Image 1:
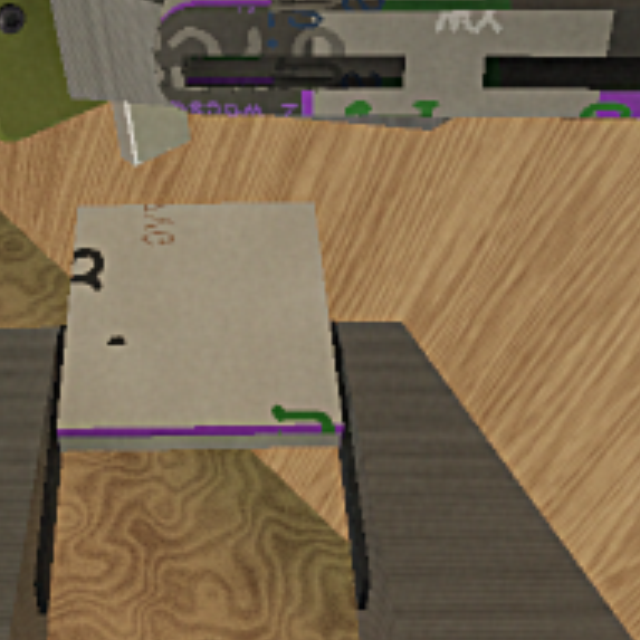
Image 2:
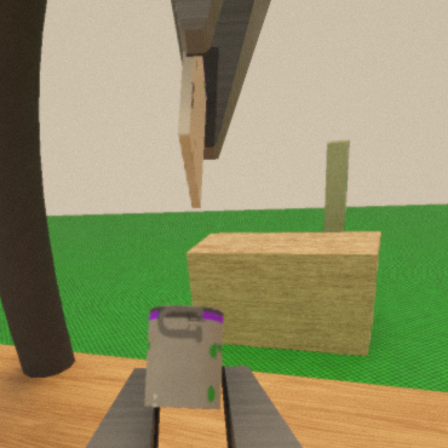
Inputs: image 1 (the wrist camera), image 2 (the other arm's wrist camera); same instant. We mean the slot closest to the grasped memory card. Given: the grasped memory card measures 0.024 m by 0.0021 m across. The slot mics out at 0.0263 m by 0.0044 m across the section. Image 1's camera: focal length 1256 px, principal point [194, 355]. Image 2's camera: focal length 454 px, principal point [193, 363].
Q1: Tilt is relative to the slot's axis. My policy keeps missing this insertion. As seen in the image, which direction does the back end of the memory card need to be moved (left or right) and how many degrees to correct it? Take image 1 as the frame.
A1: Left, 8 degrees

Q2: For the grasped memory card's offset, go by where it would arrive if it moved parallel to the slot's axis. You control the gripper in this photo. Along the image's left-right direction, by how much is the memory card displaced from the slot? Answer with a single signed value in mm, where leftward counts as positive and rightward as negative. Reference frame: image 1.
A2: +8 mm

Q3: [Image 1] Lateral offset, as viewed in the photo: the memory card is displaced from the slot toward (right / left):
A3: Left

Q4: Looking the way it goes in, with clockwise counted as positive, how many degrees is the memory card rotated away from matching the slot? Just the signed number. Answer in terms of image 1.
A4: +3
